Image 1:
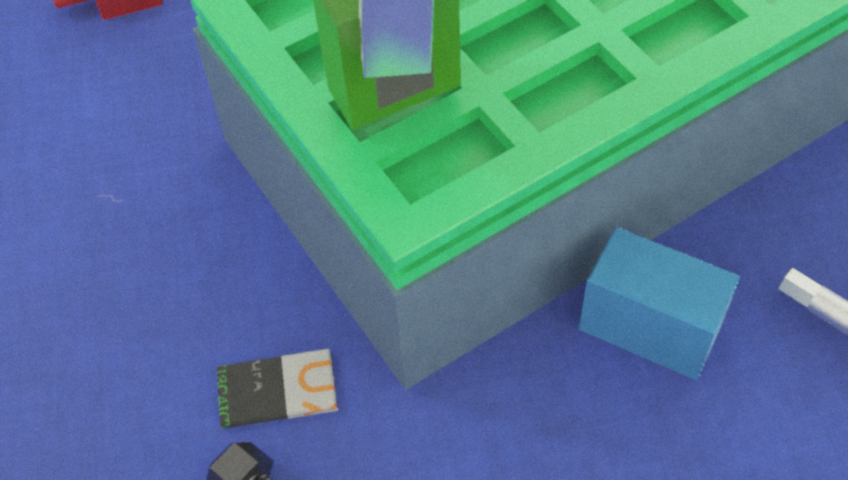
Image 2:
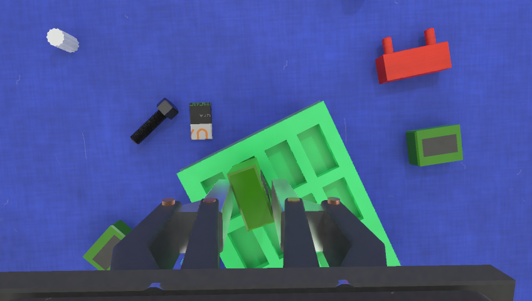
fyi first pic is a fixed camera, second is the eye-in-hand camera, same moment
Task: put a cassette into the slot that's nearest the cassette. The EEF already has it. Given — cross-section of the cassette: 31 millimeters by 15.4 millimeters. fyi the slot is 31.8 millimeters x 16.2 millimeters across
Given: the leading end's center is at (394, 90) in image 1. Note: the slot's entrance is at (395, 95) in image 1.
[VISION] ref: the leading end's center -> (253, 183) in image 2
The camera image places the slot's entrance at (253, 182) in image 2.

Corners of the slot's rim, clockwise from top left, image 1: (327, 102), (428, 50), (462, 88), (359, 142)
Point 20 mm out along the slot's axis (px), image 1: (390, 42)
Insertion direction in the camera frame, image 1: [0.04, 0.55, 0.83]
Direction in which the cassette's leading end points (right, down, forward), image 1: [0.04, 0.54, 0.84]
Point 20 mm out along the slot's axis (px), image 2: (253, 189)
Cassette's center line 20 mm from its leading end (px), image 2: (252, 189)
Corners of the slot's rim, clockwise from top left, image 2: (232, 166), (254, 155), (275, 198), (253, 208)
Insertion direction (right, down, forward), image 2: [-0.01, -0.07, 1.00]
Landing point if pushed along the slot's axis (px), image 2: (253, 182)
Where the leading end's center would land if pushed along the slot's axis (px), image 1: (395, 96)
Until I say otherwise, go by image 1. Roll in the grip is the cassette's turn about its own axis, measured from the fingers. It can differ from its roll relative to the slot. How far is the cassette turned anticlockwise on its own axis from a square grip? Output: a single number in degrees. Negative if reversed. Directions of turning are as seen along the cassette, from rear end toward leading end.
+19.5
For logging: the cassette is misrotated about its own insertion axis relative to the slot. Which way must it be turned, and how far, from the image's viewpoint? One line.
counterclockwise 7.0 degrees
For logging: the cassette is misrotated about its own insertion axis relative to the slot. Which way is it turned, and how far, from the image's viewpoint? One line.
clockwise 7.0 degrees
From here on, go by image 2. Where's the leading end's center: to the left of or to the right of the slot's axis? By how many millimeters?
0.3 mm left
